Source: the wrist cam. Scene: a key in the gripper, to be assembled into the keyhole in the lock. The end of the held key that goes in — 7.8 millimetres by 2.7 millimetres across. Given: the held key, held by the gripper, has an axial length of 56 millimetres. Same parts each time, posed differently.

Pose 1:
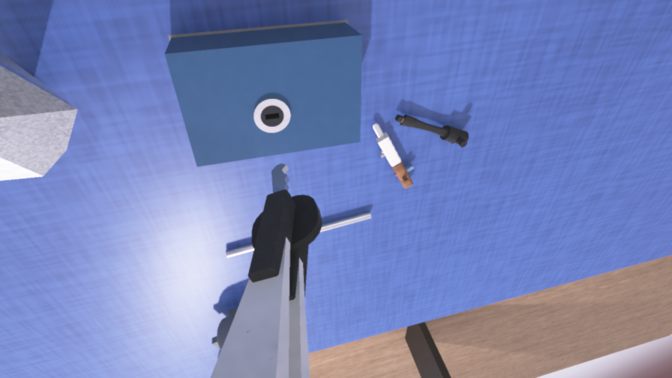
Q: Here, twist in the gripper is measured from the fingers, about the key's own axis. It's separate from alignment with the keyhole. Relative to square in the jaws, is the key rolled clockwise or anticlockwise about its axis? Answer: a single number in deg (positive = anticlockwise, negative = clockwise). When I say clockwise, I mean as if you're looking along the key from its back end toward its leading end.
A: 0
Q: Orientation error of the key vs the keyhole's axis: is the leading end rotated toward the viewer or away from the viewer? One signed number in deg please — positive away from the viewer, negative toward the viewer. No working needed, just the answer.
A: +2
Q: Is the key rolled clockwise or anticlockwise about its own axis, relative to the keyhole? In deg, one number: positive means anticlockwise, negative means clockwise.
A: +20
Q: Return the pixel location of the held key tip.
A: [279, 166]
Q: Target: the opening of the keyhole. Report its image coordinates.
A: [272, 116]
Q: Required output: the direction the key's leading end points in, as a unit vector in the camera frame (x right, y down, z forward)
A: [-0.17, -0.55, 0.82]
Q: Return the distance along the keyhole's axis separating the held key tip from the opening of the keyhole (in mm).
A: 56.2

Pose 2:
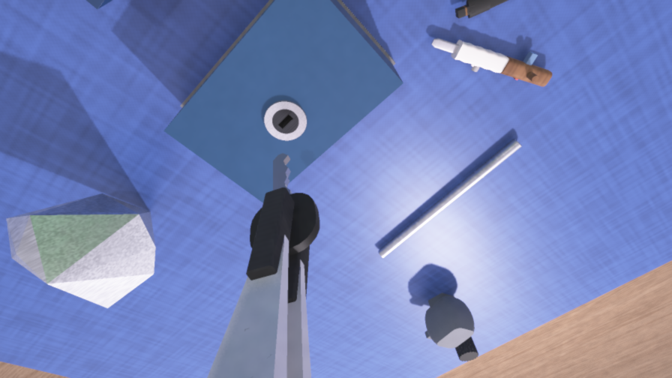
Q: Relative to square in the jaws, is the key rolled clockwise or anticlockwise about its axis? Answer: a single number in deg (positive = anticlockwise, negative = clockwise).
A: 0
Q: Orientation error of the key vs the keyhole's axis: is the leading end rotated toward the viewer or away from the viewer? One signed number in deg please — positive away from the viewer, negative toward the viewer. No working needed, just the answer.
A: -6
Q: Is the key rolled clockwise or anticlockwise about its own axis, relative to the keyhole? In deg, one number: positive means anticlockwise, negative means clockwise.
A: -23
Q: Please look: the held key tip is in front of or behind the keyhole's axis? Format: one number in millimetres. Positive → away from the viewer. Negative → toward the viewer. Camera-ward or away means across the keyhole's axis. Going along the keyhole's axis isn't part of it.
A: +5.1
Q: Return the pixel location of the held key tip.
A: [281, 156]
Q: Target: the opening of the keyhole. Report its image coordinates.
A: [285, 121]
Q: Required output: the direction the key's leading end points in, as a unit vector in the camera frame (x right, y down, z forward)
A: [-0.12, -0.66, 0.74]
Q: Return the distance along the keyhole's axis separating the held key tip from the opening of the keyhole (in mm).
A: 26.6

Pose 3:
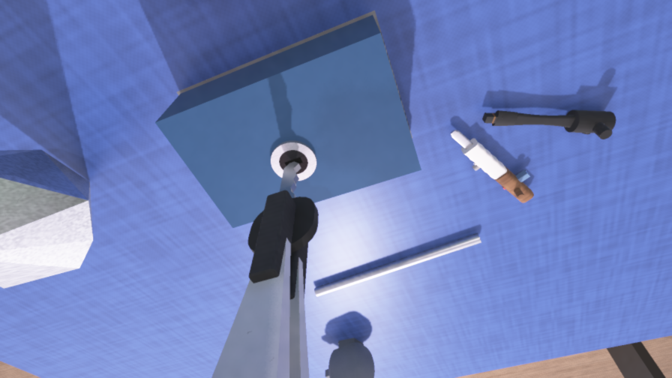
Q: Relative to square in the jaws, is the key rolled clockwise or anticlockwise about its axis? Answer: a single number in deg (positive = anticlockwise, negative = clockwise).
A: 0
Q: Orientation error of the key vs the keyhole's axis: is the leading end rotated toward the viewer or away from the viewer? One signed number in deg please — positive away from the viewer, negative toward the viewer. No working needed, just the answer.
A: 0
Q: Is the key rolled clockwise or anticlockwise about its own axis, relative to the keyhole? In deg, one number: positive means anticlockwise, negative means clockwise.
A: 0
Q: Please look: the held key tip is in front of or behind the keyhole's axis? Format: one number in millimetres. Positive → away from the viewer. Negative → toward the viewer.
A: 0.0
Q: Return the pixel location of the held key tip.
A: [293, 164]
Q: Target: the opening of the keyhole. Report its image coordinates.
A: [293, 162]
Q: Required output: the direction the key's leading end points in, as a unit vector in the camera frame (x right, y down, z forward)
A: [0.00, -0.58, 0.82]
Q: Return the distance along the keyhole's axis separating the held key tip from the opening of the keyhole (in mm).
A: 1.9

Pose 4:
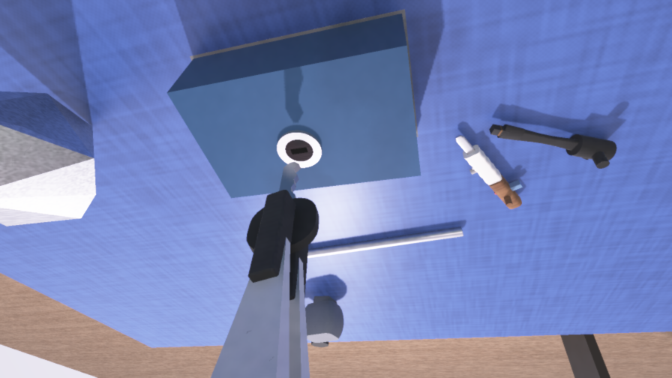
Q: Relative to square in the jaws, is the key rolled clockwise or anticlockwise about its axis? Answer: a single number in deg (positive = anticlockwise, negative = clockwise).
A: -7
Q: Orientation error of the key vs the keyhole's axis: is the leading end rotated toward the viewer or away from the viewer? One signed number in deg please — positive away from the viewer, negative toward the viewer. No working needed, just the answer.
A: +9
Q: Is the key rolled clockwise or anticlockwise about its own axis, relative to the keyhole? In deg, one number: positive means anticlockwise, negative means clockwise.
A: +1
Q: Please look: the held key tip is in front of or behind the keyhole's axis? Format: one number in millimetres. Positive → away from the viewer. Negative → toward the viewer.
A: +2.0
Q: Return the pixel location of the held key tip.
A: [293, 164]
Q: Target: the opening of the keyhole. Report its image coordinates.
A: [299, 150]
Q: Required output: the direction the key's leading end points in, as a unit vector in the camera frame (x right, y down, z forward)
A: [0.00, -0.58, 0.82]
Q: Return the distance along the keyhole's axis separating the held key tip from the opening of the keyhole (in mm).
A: 8.3

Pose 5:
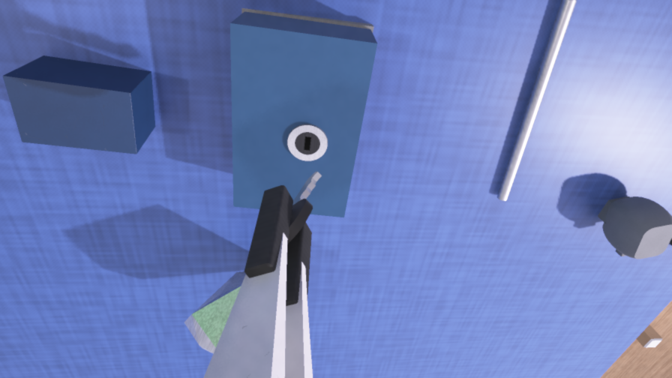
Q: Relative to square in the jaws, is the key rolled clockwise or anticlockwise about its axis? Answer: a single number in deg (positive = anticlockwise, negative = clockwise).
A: +25
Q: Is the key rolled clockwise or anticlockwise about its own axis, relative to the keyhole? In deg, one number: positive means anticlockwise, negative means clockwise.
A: -38
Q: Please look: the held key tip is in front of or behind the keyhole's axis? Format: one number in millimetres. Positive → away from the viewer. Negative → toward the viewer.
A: +0.7
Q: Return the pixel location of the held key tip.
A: [316, 174]
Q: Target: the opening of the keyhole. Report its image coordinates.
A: [307, 143]
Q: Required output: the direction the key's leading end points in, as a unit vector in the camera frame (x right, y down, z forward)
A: [0.27, -0.50, 0.82]
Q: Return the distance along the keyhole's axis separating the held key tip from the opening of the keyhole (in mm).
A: 29.7

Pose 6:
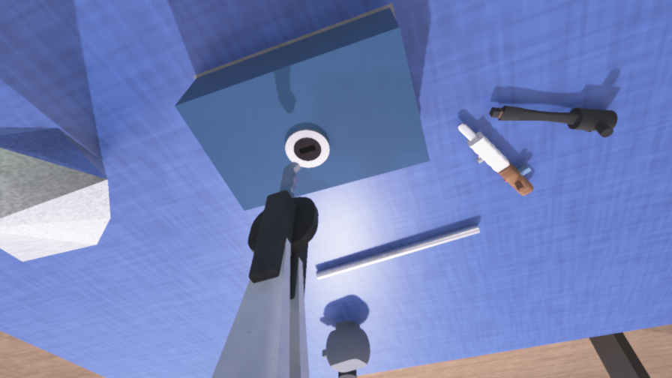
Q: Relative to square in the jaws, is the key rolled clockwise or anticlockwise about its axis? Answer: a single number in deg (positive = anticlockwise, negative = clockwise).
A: 0
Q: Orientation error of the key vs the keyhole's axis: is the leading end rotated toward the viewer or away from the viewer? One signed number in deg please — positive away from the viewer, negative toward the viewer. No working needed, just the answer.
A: +2
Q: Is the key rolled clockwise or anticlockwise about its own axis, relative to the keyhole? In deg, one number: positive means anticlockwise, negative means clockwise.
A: +2
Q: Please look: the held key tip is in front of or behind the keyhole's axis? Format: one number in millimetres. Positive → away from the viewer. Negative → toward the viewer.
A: +2.7
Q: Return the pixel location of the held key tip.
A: [293, 164]
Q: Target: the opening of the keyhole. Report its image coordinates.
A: [307, 149]
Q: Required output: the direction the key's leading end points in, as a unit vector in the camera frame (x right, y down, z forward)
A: [0.00, -0.58, 0.82]
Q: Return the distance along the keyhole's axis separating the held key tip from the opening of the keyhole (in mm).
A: 10.7
